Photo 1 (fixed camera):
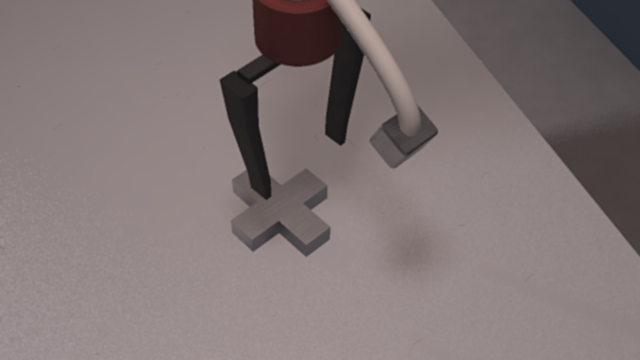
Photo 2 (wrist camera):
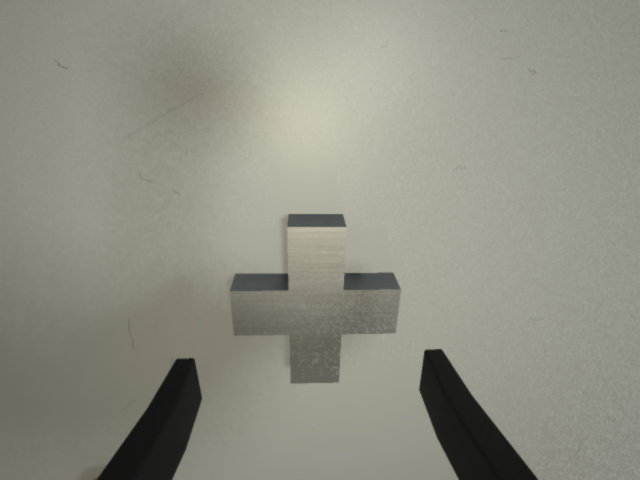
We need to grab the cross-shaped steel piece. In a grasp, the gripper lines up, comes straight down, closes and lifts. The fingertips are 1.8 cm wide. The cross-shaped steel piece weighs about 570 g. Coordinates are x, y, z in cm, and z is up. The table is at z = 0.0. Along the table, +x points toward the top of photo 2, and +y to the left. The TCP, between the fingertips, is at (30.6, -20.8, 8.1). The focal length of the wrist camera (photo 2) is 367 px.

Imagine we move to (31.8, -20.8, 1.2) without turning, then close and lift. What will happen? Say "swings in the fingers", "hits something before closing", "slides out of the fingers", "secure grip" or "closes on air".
secure grip

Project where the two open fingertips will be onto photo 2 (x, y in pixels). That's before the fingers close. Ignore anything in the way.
(232, 254) and (383, 250)

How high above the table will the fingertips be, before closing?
1.2 cm
